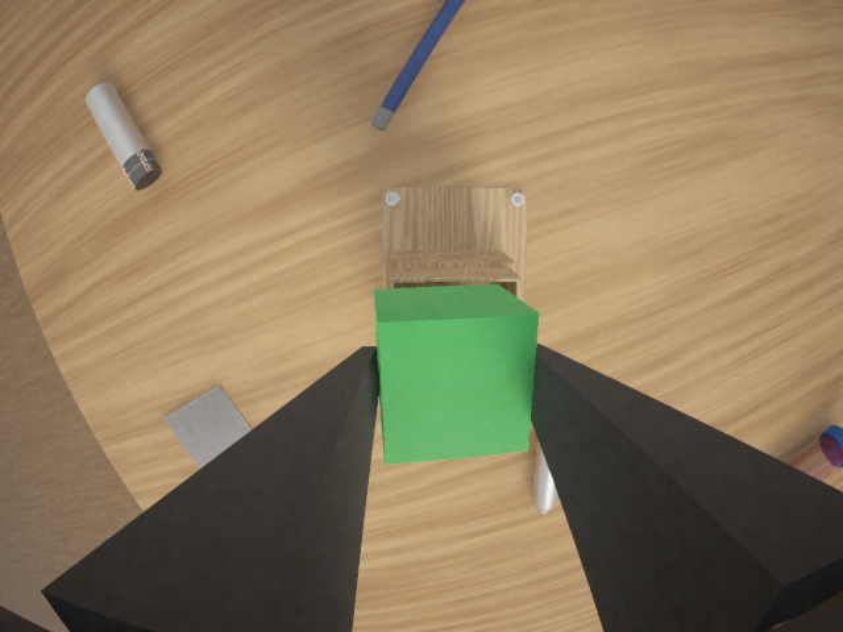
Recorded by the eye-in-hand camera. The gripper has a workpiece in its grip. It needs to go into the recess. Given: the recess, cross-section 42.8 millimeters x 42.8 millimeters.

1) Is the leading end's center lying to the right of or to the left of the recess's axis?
Left
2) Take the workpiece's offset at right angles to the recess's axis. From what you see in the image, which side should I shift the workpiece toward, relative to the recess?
The right
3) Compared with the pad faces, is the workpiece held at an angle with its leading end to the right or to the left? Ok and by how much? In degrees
Left, 6.2°
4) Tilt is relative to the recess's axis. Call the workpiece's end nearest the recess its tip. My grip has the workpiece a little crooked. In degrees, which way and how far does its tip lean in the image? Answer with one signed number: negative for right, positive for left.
7.9°
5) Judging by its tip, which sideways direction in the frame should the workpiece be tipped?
Right
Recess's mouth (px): [455, 341]
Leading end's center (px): [437, 345]
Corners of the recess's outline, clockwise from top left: [393, 282], [517, 282], [510, 394], [396, 395]
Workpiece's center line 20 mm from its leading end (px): [447, 367]
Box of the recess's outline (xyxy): [393, 282, 517, 395]
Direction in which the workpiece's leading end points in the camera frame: [-0.11, -0.25, 0.96]
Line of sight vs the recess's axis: 19.4°
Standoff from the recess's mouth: 4 mm
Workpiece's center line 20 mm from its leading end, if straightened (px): [438, 368]
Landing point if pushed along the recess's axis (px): [437, 341]
